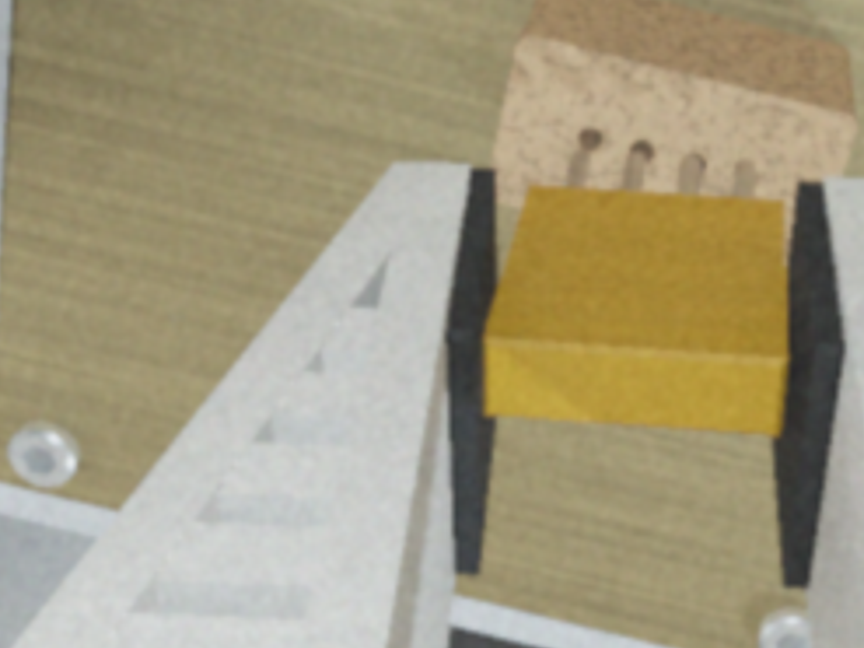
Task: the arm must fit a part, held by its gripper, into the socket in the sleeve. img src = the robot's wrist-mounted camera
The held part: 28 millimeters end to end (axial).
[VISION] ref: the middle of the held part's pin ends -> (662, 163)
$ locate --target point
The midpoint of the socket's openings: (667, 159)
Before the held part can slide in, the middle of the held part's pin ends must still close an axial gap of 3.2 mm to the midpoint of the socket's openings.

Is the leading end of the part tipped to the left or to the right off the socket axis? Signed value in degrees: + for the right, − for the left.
0
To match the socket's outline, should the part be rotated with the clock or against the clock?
with
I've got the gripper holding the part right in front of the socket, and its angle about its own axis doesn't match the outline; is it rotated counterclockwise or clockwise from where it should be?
It's rotated 11° counterclockwise from where it should be.
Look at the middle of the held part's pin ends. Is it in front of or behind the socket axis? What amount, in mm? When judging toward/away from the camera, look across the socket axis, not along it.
In front, 1.1 mm
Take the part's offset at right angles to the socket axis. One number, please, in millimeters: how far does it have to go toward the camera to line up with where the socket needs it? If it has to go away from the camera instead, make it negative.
-1.1 mm
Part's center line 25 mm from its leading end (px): (636, 356)
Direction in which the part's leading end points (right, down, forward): [0.11, -0.50, 0.86]
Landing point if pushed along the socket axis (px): (665, 143)
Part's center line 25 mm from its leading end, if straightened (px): (634, 355)
